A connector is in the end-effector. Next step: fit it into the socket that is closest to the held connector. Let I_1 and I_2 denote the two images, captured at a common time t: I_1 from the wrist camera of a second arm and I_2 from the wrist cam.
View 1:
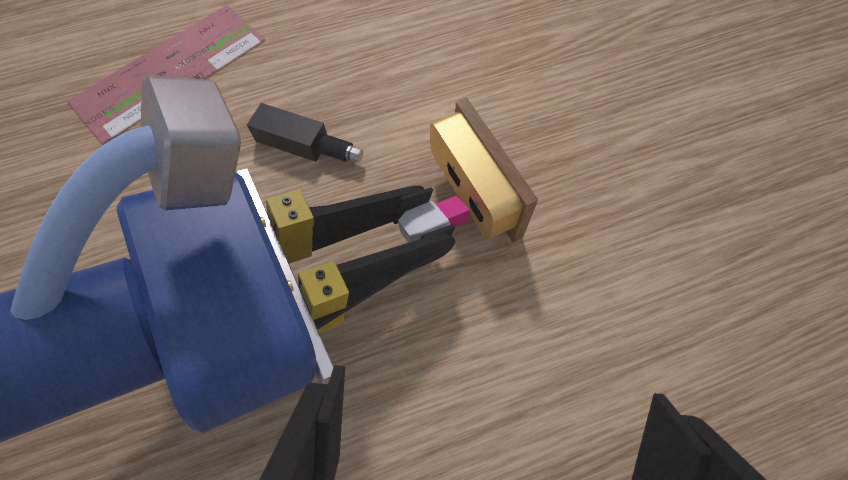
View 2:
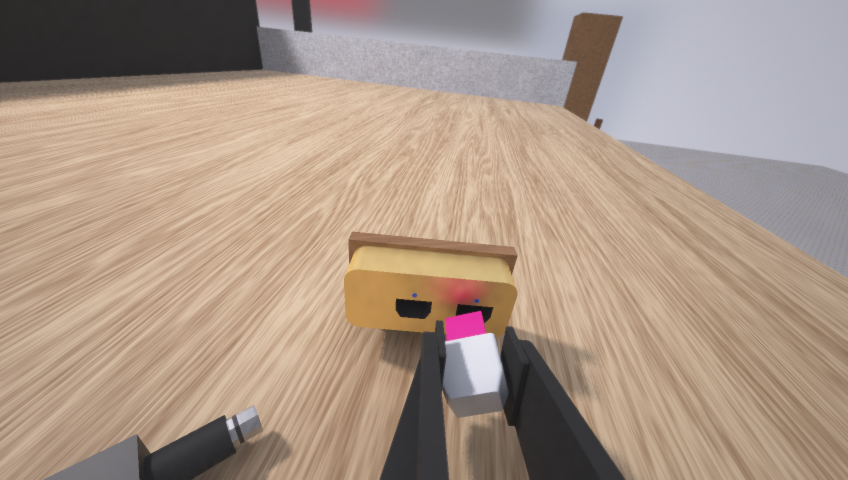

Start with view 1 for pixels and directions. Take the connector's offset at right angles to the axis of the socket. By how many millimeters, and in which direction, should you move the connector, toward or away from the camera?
1 mm toward the camera

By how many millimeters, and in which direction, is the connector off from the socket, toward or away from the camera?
1 mm away from the camera

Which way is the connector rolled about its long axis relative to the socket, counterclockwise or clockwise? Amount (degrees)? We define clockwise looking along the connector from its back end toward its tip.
counterclockwise, 21 degrees

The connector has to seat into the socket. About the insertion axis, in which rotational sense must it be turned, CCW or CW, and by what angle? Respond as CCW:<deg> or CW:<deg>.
CW:21

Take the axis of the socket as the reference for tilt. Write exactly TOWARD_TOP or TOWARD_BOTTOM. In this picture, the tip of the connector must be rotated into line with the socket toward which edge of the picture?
TOWARD_TOP

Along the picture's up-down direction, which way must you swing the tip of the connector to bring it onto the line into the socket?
Upward

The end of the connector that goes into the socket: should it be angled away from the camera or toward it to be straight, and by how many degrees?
Toward the camera, 5°

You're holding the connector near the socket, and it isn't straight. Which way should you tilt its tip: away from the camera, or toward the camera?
toward
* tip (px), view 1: (463, 209)
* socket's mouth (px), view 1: (475, 210)
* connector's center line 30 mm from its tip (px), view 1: (415, 229)
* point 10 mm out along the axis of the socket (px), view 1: (460, 218)
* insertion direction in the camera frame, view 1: [0.89, -0.42, 0.18]
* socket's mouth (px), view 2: (473, 314)
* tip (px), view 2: (465, 323)
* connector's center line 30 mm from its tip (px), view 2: (474, 386)
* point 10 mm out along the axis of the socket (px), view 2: (476, 333)
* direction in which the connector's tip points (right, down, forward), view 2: [0.02, -0.42, 0.91]
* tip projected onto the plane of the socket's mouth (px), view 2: (464, 313)
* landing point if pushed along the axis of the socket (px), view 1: (472, 205)
